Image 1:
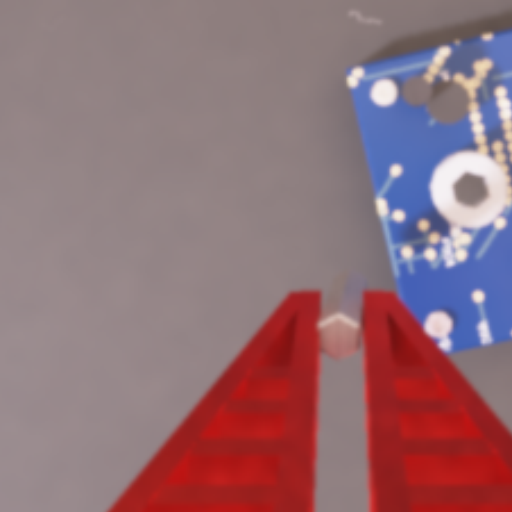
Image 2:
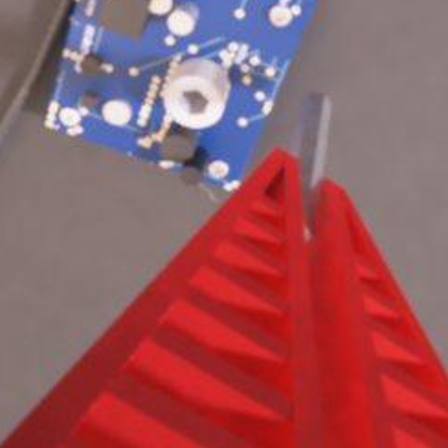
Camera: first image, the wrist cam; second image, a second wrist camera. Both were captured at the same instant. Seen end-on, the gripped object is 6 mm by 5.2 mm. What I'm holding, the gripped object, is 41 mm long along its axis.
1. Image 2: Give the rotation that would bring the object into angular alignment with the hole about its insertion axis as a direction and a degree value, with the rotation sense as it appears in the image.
anticlockwise 13.6 deg
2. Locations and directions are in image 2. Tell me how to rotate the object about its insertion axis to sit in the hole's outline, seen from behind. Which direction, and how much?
Counterclockwise, 13.6 degrees
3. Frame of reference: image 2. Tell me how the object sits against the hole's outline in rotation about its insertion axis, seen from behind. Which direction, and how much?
Clockwise, 13.6 degrees
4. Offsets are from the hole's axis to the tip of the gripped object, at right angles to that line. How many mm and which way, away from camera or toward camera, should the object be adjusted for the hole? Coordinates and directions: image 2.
8 mm away from the camera.
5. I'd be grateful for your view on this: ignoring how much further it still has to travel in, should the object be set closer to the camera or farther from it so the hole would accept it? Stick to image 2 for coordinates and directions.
farther
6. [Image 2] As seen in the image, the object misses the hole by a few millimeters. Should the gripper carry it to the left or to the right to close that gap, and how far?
To the left, 24 mm
